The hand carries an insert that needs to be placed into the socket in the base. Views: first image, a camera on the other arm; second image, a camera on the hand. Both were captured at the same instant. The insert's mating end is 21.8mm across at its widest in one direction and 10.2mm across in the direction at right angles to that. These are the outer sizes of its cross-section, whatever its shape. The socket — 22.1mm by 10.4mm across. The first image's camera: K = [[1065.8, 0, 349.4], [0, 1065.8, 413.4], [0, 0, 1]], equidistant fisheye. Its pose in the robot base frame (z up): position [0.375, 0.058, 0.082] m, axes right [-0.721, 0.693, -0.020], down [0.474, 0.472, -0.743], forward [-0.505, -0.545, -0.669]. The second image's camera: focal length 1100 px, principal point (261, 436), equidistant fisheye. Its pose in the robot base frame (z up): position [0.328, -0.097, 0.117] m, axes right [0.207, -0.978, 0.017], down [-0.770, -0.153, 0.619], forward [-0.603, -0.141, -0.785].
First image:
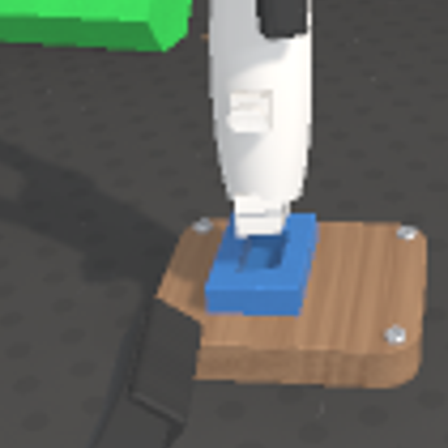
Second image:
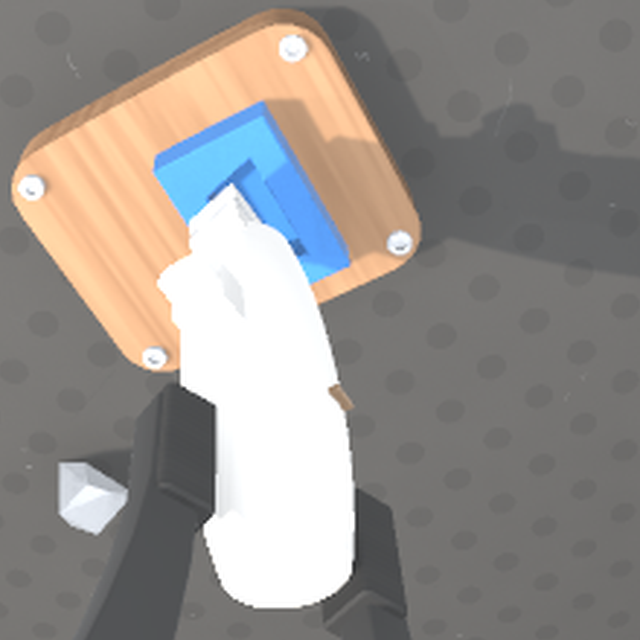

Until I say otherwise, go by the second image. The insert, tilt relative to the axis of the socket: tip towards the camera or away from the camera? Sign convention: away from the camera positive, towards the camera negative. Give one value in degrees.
-10

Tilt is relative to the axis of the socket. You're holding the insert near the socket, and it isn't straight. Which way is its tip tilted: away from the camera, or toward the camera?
toward

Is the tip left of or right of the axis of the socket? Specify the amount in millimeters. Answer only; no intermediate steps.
2.9 mm left

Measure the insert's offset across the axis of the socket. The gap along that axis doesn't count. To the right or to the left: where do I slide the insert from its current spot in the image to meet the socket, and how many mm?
To the right, 2.9 mm

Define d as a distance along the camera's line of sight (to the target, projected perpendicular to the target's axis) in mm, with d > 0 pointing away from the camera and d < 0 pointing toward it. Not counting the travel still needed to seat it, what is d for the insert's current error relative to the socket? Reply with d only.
-1.8

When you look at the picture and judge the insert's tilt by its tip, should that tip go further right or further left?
The tip should go further right.

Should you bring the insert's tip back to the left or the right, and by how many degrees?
The right, 5°

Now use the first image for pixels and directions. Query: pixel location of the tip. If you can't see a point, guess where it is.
(265, 221)

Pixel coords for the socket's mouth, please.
(262, 247)

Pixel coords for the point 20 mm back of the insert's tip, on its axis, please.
(263, 141)

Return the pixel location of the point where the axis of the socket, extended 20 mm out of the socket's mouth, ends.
(257, 177)

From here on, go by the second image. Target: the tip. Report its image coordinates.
(237, 236)

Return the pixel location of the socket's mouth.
(254, 220)

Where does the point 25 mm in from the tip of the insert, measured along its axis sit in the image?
(252, 334)

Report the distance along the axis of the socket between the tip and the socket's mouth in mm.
9.5 mm

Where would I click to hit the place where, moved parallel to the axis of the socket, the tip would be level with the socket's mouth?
(237, 211)

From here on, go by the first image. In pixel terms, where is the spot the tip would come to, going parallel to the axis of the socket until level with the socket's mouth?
(267, 254)

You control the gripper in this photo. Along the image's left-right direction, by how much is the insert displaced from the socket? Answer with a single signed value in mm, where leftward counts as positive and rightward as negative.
-1.1 mm

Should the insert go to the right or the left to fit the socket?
It should go to the left.

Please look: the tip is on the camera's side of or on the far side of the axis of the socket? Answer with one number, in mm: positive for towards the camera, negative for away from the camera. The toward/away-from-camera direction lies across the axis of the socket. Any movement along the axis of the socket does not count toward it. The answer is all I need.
+3.3
